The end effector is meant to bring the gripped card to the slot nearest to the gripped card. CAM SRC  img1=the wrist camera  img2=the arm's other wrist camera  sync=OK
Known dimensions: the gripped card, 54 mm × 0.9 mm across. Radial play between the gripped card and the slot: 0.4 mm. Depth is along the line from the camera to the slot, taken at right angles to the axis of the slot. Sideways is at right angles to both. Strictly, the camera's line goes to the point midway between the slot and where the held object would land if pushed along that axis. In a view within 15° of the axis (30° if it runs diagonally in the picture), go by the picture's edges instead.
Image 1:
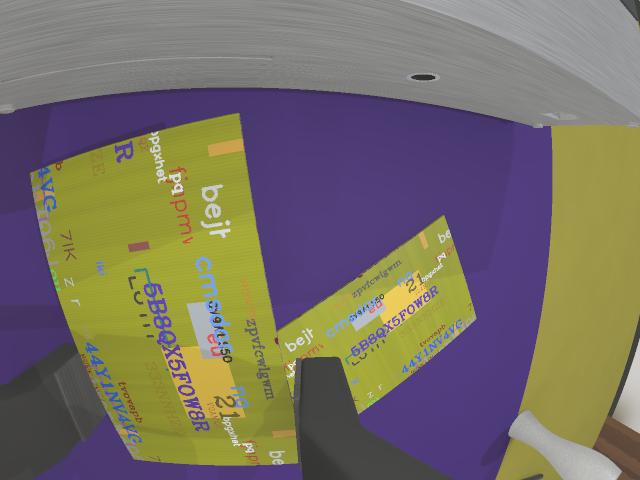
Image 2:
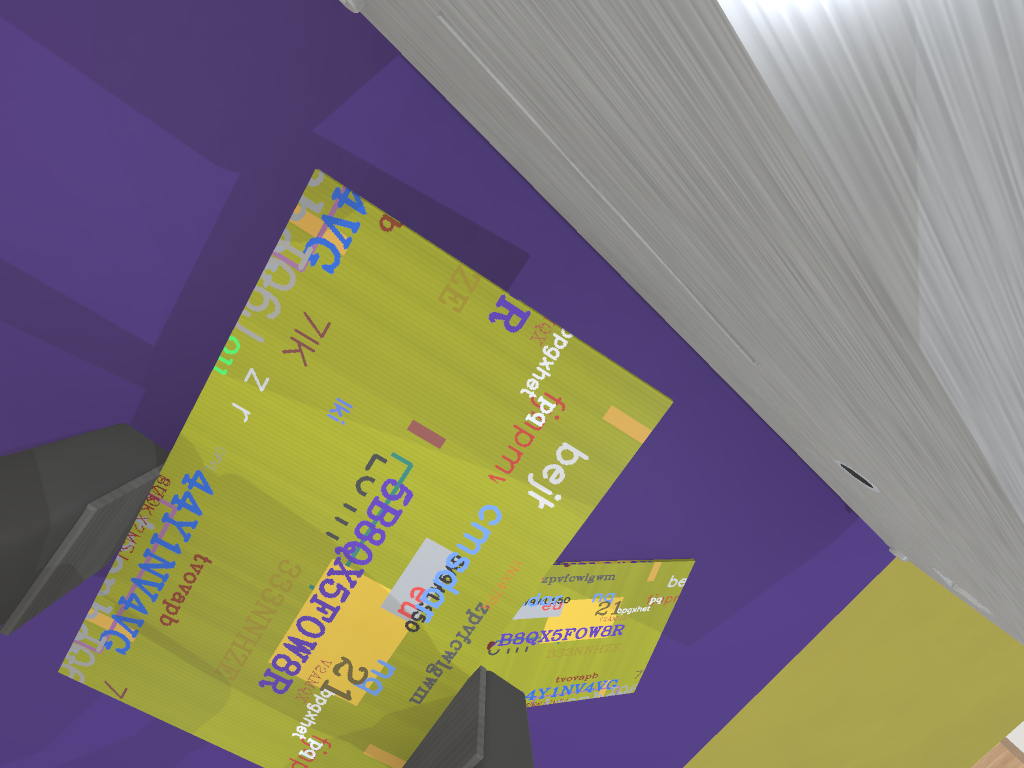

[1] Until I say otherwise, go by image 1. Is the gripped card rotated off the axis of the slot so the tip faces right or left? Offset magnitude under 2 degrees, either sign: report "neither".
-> left

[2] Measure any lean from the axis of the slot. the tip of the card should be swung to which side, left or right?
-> right

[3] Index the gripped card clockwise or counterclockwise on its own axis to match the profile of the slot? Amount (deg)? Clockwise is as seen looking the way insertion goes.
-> clockwise, 19.3 degrees

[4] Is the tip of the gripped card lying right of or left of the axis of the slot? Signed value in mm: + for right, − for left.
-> -1.7

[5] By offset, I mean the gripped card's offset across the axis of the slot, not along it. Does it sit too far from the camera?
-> Yes.

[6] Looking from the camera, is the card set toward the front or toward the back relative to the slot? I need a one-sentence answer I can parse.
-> It is set toward the back.

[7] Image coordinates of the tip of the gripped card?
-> (115, 143)

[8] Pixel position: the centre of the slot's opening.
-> (126, 60)

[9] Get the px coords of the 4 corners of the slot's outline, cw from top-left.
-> (1, 81), (269, 56), (267, 58), (5, 82)

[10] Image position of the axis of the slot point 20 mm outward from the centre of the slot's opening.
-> (124, 168)

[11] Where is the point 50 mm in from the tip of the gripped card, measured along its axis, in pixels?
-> (169, 362)

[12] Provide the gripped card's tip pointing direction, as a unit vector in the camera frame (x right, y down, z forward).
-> [-0.13, -0.96, -0.24]

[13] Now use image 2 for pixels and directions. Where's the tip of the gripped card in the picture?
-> (505, 290)

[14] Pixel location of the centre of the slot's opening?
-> (637, 232)

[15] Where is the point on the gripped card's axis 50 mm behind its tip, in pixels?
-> (323, 580)

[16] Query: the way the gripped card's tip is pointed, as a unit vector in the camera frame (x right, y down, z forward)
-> [0.54, -0.82, -0.19]

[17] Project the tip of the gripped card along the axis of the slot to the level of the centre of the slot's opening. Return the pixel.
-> (578, 201)

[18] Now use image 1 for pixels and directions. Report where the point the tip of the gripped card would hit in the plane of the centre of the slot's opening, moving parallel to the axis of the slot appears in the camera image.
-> (117, 76)

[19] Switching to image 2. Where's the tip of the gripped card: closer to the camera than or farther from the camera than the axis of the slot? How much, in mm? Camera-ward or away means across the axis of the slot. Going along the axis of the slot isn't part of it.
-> farther, 7.5 mm

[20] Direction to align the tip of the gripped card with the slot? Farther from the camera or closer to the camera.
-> closer

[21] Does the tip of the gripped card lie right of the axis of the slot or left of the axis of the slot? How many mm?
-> left, 7.6 mm
